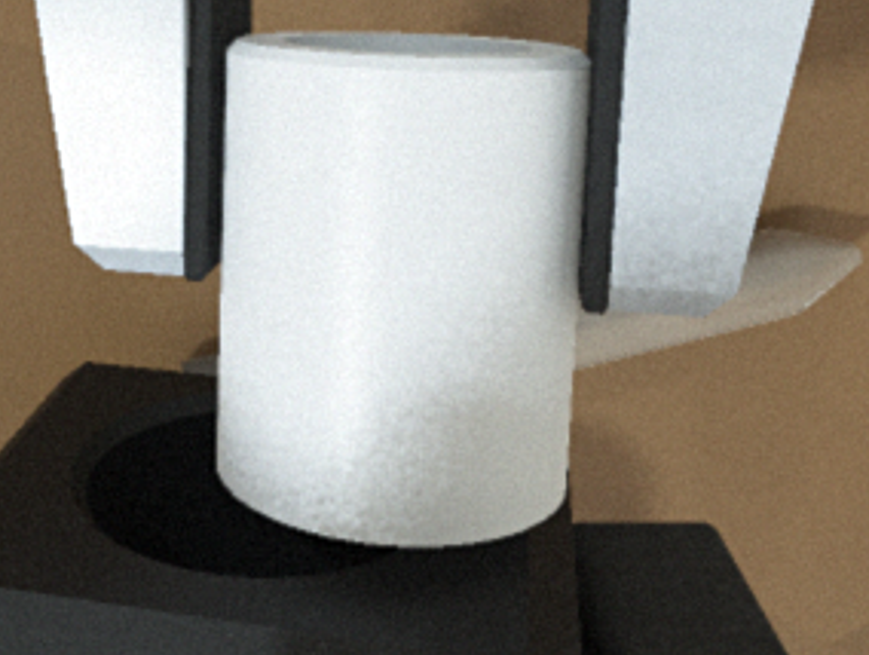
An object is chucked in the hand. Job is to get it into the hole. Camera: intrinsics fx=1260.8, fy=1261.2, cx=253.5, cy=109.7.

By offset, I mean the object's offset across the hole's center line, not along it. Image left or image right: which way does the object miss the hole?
Image right

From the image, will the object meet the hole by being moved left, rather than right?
Yes

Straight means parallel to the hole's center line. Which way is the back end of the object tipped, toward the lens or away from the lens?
Away from the lens

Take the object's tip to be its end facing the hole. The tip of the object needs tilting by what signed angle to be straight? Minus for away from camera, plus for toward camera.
-5°

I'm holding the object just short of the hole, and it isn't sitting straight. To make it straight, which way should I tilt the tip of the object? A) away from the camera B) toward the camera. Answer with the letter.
A
